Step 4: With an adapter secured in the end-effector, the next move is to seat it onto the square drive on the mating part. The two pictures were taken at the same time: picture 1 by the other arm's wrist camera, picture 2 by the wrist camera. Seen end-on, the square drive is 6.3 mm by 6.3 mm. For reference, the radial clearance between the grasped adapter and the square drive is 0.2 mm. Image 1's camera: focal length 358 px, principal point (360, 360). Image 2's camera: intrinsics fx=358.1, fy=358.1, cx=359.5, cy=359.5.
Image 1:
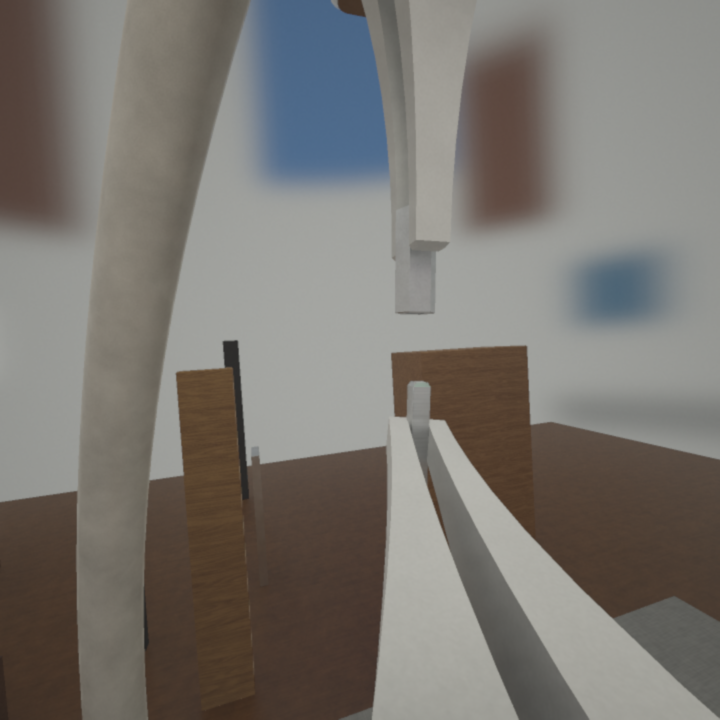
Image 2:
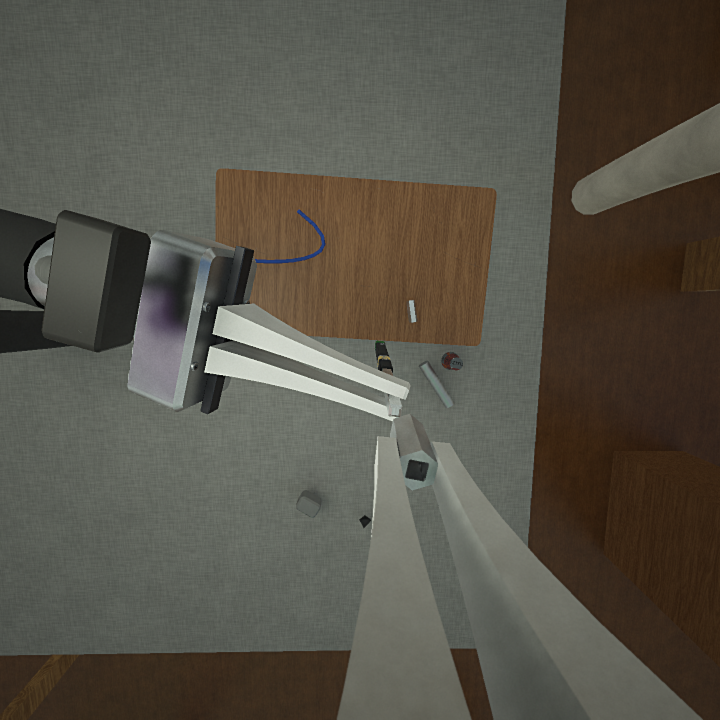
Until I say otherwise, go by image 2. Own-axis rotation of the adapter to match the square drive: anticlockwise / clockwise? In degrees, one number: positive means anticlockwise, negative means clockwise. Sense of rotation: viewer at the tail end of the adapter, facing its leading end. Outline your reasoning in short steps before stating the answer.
Across its leading end, its midline runs from (391, 426) to (420, 432)
Matched to the square drive, that would run from (391, 427) to (421, 430)
So it's rolled about 6° clockwise
Final answer: +6
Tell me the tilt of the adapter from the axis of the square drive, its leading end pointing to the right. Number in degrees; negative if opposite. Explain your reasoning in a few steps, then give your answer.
Leading end at (406, 429)
30 mm back along its center line: (414, 462)
If it were straight, that would be at (416, 464)
The difference has a component of 0.6 px to the left
At about 2.93 px/mm, that's 0.6 / 2.93 = 0.2 mm
Its tail end leans asin(0.2 / 30) = 0° that way
Final answer: 0
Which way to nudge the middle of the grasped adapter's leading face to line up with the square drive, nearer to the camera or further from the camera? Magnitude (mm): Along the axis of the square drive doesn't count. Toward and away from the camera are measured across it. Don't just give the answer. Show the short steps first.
Image 2: leading end at (406, 429), square drive at (395, 411)
Image 1: leading end at (415, 313), square drive at (419, 381)
Let g be the gap along the axis, d the offset away from image 2's camera, and s the offset to the right in image 2
s ≈ 2.8 mm
In image 2 it looks 8.2 mm out along the axis: 0.36 g + 0.93 d - 0.02 s = 8.2
In image 1 it looks 24.1 mm out along the axis: 1.0 g + 0.06 d + 0.07 s = 24.1
Solving: g = 23.9 mm, d = -0.4 mm
Final answer: further, 0.4 mm
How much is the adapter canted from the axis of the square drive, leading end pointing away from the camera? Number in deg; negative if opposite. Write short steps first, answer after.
If it were straight, the adapter would be seen about 24° from end-on
It's seen about 23° from end-on
Its tail end leans 24 - 23 = 1° nearer to the camera, so its leading end points further from the camera
Final answer: +1
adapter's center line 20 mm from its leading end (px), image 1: (415, 256)
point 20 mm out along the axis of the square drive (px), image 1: (420, 324)
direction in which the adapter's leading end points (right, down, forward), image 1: [0.00, 1.00, 0.06]
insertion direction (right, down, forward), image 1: [-0.03, 1.00, 0.04]
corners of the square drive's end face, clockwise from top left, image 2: (390, 406), (401, 407), (400, 417), (389, 416)
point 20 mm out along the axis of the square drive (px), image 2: (399, 428)
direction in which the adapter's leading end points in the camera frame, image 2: [0.03, -0.19, 0.98]
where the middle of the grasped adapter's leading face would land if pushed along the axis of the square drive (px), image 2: (400, 409)
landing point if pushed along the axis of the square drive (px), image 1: (412, 381)
